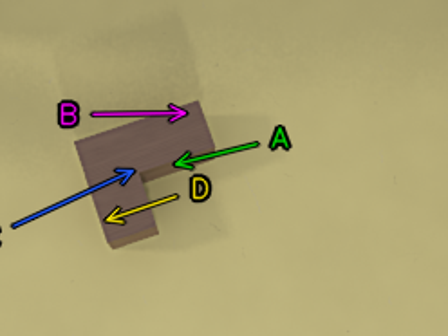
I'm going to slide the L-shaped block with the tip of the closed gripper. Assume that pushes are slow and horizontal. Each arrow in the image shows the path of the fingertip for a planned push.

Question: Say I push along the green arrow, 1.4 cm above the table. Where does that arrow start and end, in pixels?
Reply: From [257, 144] to [176, 164]

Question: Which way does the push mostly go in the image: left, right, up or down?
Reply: left

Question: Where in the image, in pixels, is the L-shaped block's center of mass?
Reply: [140, 169]

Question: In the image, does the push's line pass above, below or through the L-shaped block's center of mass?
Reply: Through it

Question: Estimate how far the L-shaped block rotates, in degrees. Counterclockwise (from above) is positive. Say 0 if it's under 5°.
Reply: 0
